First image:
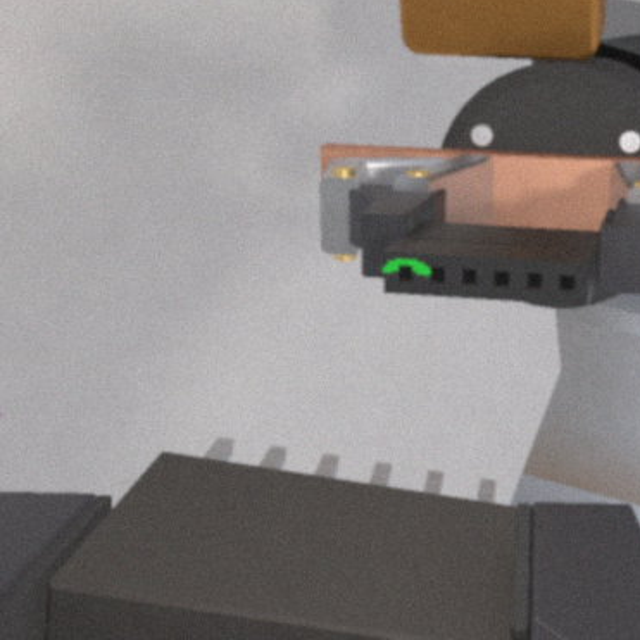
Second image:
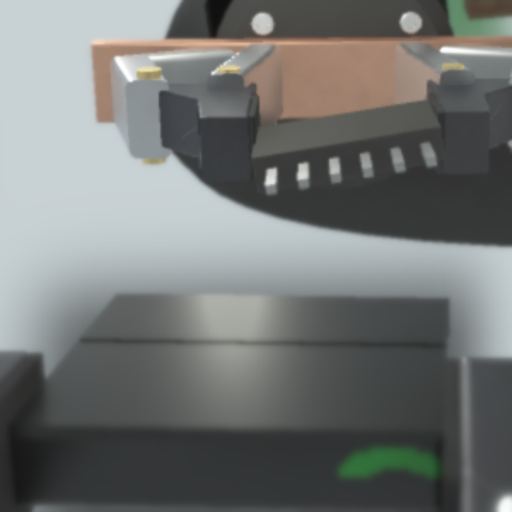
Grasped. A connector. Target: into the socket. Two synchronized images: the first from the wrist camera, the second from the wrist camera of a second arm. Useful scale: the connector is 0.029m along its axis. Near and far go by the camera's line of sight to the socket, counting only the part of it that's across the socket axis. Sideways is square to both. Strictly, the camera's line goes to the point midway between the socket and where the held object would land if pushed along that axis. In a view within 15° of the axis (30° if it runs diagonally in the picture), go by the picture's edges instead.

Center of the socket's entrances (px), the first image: (484,278)
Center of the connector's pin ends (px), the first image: (357,466)
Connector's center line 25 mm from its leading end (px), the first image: (293,620)
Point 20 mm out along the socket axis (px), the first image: (453,316)
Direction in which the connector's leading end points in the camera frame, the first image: [-0.01, -0.21, 0.98]
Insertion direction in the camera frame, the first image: [0.14, -0.20, 0.97]
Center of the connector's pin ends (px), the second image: (352,175)
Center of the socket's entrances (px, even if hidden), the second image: (284,327)
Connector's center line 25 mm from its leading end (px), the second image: (346,134)
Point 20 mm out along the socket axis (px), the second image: (314,251)
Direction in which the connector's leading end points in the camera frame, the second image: [0.15, 0.23, -0.96]
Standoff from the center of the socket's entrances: 59.7 mm
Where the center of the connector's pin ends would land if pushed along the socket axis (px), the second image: (284,356)
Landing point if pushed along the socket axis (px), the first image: (484,297)
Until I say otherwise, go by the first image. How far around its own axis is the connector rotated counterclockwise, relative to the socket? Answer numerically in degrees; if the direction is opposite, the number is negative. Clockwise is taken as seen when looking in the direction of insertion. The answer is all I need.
-8
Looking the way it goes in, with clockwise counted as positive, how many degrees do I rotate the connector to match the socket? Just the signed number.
-8
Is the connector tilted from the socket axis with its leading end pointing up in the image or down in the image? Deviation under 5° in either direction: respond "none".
none
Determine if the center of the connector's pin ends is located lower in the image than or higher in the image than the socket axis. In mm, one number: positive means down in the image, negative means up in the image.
3.1
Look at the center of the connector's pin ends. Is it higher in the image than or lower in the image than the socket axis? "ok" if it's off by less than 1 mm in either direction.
Lower
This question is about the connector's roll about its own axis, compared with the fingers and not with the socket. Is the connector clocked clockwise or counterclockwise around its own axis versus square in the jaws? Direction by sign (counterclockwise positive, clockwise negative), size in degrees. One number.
-8
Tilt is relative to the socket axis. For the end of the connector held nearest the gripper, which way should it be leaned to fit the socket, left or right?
left
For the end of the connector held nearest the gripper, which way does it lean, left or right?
right
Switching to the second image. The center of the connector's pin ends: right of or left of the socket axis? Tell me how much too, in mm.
Right, 1.1 mm
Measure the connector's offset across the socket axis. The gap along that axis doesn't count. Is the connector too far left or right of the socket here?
right
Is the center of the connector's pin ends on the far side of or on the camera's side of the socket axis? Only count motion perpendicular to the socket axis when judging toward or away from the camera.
Far side
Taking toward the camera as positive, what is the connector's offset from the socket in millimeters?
-2.9 mm
